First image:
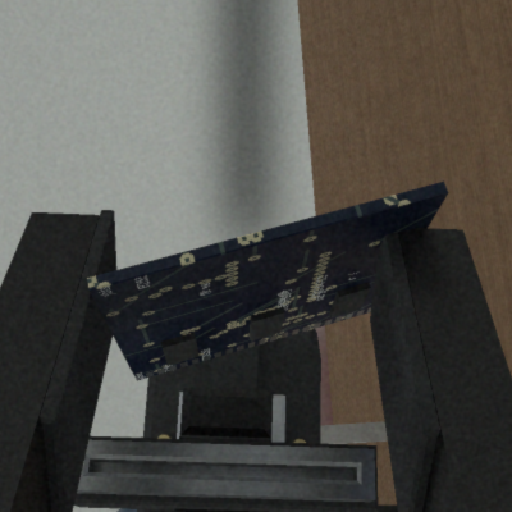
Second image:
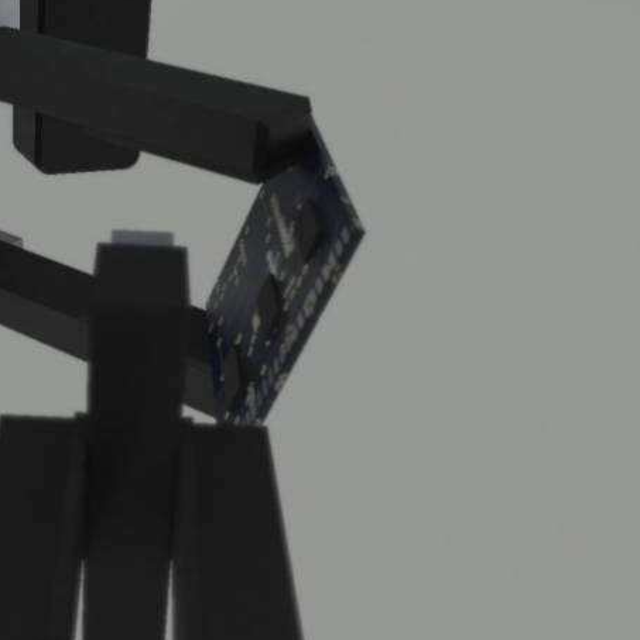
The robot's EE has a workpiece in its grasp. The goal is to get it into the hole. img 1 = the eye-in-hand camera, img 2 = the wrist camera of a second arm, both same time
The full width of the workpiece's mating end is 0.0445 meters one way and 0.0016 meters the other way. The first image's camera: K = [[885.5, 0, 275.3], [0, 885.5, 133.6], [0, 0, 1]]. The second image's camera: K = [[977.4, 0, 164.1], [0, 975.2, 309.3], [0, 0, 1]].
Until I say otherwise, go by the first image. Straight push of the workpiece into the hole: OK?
Not yet. Twist the workpiece 18 degrees clockwise, as seen from its tail end. Shift the workpiece 6 mm to the left and 21 mm toward the bottom of the picture. Then slide it straight in.
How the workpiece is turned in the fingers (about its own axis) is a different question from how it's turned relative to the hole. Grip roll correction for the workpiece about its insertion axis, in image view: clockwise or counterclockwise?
clockwise
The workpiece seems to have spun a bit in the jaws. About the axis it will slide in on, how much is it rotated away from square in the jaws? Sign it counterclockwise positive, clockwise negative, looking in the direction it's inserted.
18°
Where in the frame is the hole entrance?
(223, 469)
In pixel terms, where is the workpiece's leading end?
(259, 340)
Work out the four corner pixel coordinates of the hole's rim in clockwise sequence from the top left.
(89, 458), (357, 466), (357, 480), (87, 471)
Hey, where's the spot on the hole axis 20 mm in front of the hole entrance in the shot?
(221, 456)
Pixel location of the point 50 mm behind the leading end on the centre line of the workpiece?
(271, 251)
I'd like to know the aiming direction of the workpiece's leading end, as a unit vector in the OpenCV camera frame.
[-0.05, 0.43, 0.90]
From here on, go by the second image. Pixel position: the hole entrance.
(134, 395)
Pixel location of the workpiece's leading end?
(288, 366)
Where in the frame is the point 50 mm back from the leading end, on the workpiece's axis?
(257, 224)
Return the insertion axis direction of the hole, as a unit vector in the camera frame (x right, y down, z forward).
[0.00, 0.47, -0.88]
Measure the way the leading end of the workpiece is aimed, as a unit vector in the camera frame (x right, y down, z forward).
[0.01, 0.48, -0.88]
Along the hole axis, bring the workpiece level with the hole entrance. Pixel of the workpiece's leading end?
(289, 370)
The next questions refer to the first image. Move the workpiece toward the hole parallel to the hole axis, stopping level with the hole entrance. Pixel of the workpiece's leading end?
(259, 341)
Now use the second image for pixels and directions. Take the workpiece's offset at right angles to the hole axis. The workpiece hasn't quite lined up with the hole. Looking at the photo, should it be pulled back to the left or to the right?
It should be pulled back to the left.
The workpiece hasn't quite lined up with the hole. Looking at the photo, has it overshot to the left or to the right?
It has overshot to the right.
